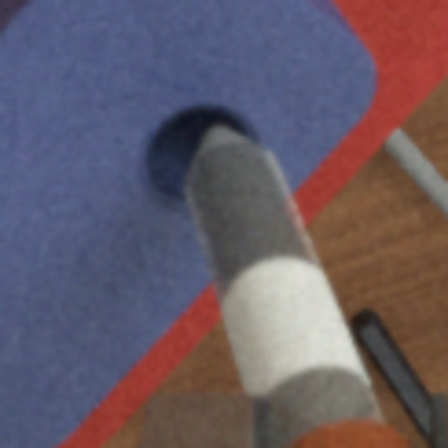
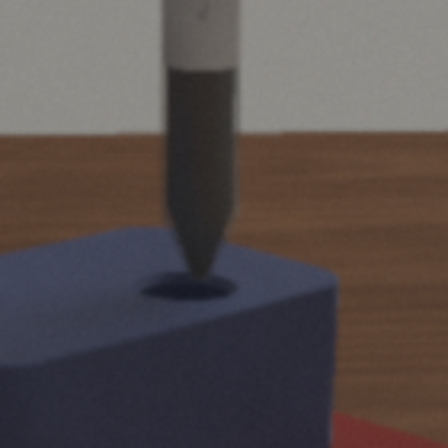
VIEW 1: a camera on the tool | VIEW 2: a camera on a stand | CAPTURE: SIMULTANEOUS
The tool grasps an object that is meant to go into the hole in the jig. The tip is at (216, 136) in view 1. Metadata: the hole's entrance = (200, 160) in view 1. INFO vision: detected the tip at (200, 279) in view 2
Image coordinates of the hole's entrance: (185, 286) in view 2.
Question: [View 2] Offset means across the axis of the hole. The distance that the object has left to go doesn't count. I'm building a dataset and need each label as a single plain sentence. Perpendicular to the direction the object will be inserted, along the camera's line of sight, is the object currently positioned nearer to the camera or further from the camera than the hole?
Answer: It is positioned further from the camera.

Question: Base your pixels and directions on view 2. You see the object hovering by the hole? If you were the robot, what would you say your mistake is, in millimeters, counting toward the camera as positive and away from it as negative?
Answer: -3.3 mm

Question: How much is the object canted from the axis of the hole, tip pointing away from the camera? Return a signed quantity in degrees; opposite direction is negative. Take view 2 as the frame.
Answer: +3

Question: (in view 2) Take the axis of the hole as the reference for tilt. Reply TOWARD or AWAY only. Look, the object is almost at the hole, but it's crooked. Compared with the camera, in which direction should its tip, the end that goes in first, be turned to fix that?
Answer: TOWARD

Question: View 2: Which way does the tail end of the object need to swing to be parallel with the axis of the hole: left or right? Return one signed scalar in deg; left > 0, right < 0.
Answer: -2
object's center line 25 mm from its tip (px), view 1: (259, 256)
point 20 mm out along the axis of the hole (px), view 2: (190, 153)
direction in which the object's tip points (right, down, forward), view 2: [-0.04, 0.95, 0.30]
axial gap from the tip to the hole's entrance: 0.2 mm
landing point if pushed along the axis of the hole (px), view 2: (200, 280)
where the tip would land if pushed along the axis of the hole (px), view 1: (216, 135)

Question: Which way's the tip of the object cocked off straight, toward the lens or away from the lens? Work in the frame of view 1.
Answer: Toward

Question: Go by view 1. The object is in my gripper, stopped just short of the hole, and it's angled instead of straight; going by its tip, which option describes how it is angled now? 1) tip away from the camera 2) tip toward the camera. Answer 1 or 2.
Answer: 2

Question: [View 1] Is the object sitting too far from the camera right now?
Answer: No

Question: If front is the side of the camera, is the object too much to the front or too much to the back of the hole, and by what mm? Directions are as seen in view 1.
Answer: Too much to the front, 2.4 mm.
